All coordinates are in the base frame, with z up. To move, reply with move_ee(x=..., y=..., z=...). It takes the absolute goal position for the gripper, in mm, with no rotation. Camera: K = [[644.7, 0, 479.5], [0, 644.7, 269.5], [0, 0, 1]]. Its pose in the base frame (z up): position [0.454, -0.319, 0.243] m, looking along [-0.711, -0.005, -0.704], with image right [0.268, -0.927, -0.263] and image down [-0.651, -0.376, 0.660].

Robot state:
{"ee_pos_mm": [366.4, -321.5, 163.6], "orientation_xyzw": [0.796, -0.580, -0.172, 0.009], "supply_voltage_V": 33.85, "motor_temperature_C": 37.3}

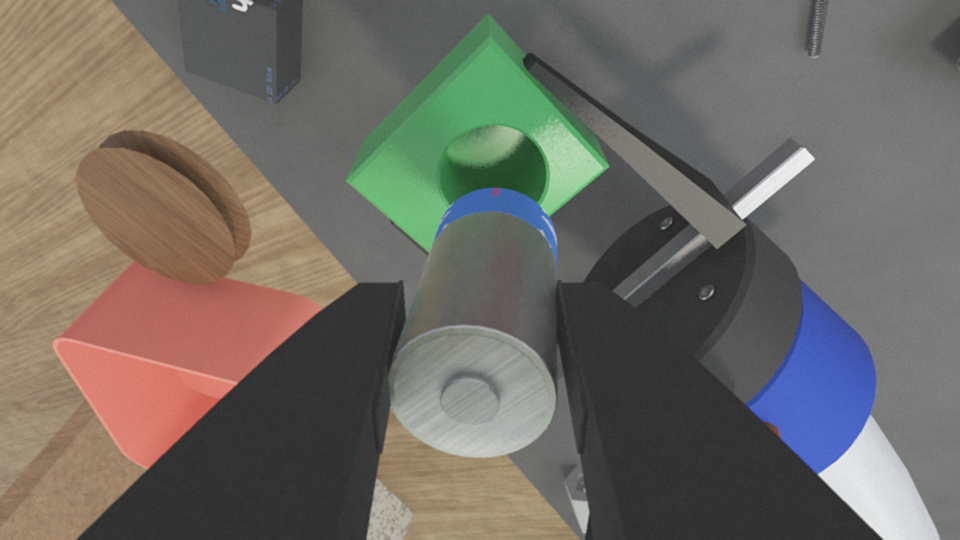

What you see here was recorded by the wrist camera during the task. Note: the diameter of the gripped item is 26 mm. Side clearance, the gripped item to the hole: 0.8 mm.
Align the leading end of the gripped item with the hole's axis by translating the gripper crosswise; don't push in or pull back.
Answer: move_ee(x=368.2, y=-320.7, z=163.2)
